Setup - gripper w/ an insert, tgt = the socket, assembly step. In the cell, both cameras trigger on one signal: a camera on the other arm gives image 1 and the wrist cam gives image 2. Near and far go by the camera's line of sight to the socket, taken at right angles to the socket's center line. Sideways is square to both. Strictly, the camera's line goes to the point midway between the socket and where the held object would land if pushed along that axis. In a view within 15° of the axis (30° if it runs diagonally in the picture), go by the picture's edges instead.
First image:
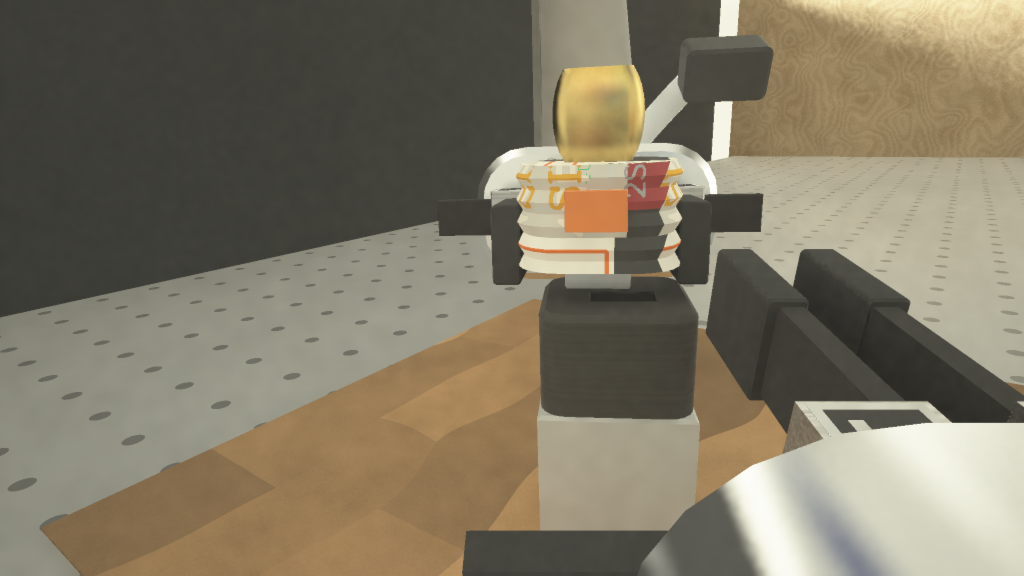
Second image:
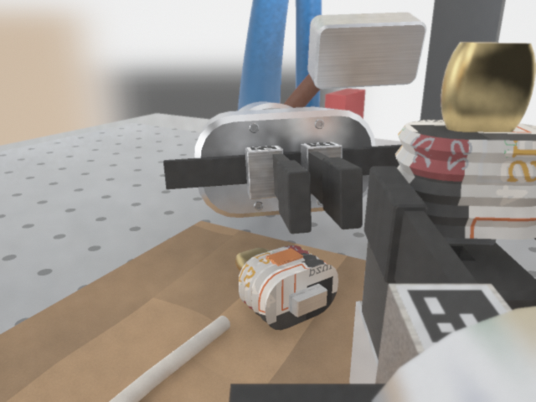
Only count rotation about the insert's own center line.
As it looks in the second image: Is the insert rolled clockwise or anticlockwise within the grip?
clockwise
